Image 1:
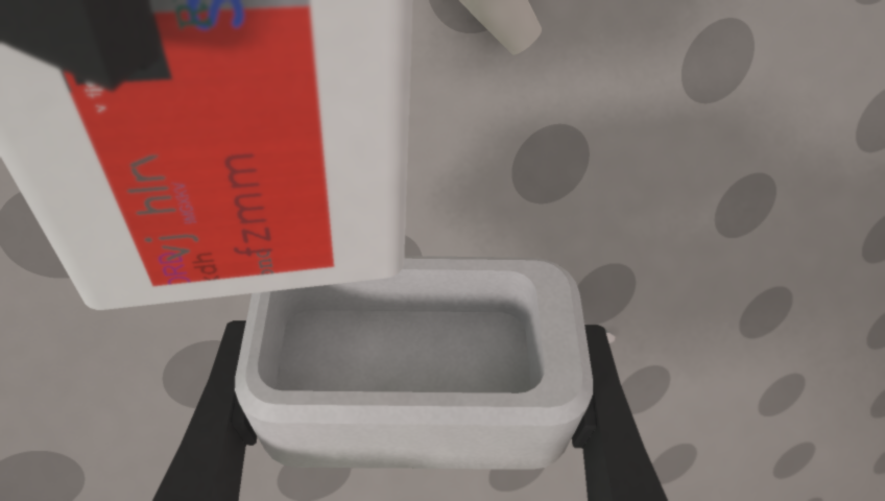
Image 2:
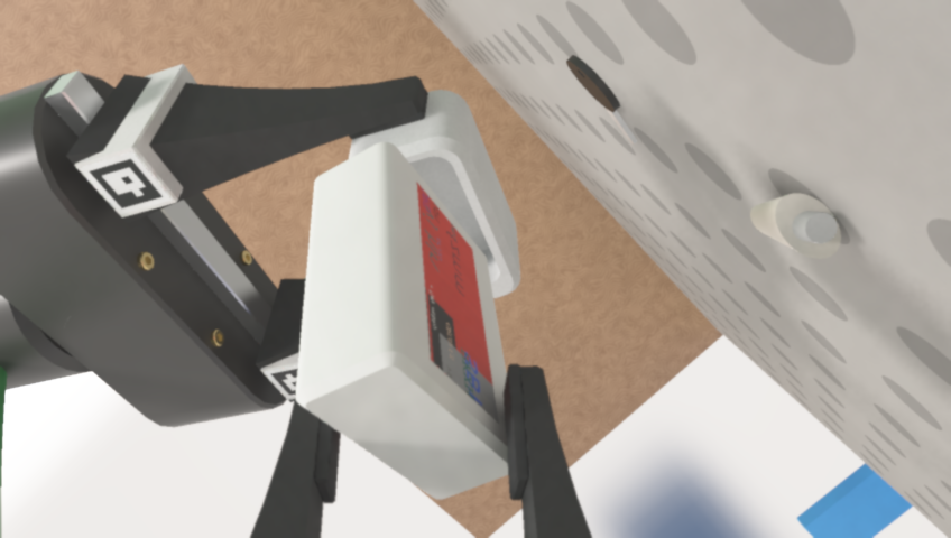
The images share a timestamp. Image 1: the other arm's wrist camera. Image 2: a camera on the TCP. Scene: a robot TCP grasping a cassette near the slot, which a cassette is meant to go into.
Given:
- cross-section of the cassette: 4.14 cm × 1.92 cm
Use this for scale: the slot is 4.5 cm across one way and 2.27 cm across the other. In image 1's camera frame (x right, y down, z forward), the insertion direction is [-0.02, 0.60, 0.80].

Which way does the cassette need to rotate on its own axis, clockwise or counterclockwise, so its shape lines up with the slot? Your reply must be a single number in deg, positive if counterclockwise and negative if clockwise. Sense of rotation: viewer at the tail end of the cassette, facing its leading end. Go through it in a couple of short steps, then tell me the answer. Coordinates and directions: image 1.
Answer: Across its leading end, its midline runs from [106, 260] to [386, 232]
Matched to the slot, that would run from [112, 241] to [387, 251]
So it's rolled about 11° counterclockwise
Answer: -11
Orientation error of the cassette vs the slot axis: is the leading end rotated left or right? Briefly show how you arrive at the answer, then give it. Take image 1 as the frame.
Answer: Leading end at [251, 246]
30 mm back along its center line: [208, 61]
If it were straight, that would be at [192, 75]
The difference has a component of 16.4 px right
At about 9.79 px/mm, that's 16.4 / 9.79 = 1.7 mm
Its tail end leans asin(1.7 / 30) = 3° that way, so its leading end points left
Answer: Left
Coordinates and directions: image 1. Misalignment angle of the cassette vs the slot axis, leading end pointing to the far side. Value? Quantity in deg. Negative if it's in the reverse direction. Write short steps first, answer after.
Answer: Leading end at [251, 246]
30 mm back along its center line: [208, 61]
If it were straight, that would be at [192, 75]
The difference has a component of 13.0 px to the far side
At about 5.94 px/mm, that's 13.0 / 5.94 = 2.2 mm
Its tail end leans asin(2.2 / 30) = 4° that way, so its leading end points to the near side
Answer: -4
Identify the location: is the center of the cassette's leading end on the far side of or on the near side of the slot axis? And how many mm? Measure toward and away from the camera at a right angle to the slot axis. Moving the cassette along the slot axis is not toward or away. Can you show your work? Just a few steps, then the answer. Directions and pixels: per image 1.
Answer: Image 1: leading end at [251, 246], slot at [403, 326]
Image 2: leading end at [406, 220], slot at [435, 232]
Let g be the gap along the axis, d the offset away from image 1's camera, and s the offset to the right in image 1
s ≈ -20.0 mm
In image 1 it looks 12.3 mm out along the axis: 0.49 g + 0.85 d + 0.16 s = 12.3
In image 2 it looks -2.3 mm out along the axis: 0.67 g - 0.45 d + 0.59 s = -2.3
Solving: g = 19.1 mm, d = 7.3 mm
Answer: 7.3 mm to the far side
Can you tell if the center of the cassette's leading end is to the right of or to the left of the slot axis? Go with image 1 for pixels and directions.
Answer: Left
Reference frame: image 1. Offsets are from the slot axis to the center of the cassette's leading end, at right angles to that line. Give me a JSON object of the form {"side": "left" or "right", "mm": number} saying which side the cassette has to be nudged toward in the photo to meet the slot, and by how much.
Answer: {"side": "right", "mm": 20.0}
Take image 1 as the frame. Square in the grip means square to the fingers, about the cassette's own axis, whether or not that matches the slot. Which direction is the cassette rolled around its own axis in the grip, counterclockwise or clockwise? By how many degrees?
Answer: 32° counterclockwise
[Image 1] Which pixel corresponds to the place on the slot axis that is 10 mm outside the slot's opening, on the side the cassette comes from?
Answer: [401, 293]
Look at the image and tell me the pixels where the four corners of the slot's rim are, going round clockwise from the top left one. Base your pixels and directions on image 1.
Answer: [274, 267], [534, 271], [547, 393], [252, 390]
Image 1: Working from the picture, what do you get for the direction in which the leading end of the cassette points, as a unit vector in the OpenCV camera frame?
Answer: [-0.06, 0.66, 0.75]
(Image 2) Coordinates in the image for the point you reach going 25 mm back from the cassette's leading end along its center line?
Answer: [410, 307]
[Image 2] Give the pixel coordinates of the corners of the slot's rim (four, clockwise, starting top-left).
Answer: [356, 178], [446, 151], [504, 280], [426, 299]
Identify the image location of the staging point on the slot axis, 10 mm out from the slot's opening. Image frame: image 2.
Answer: [434, 260]
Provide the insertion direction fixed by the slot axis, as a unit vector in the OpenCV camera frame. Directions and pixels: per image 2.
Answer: [-0.01, -0.70, 0.72]
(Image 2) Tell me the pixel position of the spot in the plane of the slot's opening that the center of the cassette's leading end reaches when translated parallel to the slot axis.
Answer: [410, 167]
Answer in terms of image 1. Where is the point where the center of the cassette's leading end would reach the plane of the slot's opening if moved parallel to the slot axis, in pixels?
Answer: [274, 315]
